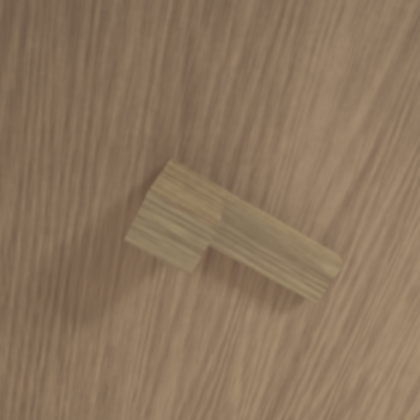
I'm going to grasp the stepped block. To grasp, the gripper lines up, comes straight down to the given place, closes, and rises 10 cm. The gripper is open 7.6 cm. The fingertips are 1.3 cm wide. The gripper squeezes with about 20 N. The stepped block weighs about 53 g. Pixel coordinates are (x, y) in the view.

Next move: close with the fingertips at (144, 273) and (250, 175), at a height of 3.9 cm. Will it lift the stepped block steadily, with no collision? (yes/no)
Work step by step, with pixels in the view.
Way in: clear.
The fingers overlap it by 2.0 cm from their tips.
Width at the pads: 3.1 cm
Once gripped, the pads press on it about 5° from head-on.
Weight: about 53 g
Center of mass: (214, 226), 0.9 cm horizontally from the middle of where it's gripped
The pads can hold that.
Answer: yes
